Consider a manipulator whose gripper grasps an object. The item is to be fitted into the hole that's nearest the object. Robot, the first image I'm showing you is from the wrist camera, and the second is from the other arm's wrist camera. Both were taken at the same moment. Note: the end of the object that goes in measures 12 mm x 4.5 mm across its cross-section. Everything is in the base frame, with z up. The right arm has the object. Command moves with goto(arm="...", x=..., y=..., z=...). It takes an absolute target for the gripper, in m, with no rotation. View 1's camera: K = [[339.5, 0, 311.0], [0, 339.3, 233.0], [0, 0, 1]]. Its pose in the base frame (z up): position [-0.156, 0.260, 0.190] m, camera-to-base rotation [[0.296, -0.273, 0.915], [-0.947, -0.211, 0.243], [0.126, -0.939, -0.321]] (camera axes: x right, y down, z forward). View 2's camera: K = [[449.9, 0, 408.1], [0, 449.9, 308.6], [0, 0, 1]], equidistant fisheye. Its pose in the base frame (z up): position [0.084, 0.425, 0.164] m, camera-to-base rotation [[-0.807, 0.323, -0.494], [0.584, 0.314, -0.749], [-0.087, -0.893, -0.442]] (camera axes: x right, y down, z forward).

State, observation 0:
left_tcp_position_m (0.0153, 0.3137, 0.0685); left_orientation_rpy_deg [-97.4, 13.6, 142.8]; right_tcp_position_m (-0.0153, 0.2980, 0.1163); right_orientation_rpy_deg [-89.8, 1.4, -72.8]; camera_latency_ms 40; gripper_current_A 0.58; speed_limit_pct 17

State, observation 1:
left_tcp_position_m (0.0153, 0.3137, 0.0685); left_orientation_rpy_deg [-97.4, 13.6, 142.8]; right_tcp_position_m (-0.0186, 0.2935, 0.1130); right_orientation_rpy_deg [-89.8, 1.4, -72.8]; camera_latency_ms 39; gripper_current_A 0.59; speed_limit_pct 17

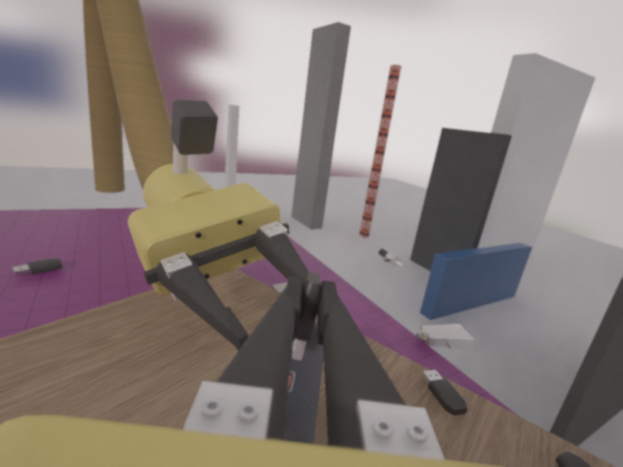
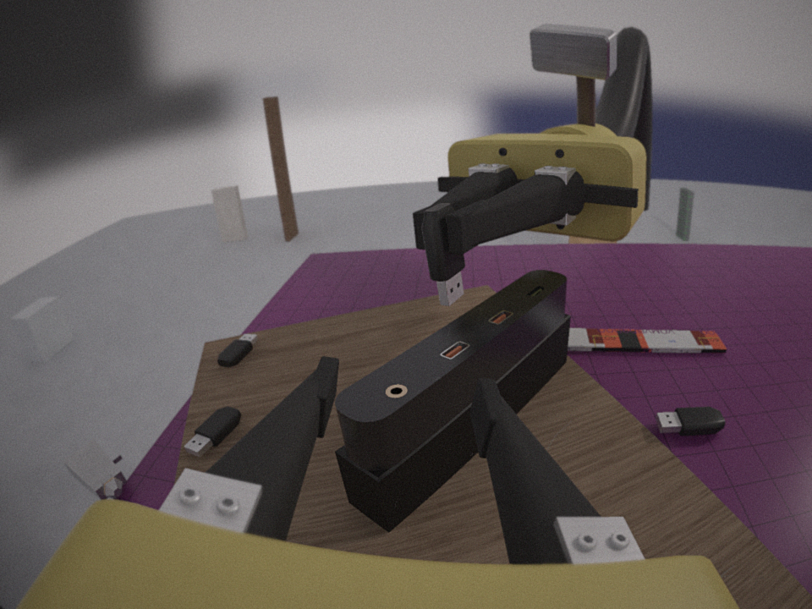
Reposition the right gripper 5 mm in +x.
goto(arm="right", x=-0.0136, y=0.2935, z=0.1130)

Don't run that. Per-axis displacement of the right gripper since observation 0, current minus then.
(-0.0033, -0.0045, -0.0033)

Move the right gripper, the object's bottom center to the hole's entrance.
goto(arm="right", x=-0.0155, y=0.2976, z=0.0914)
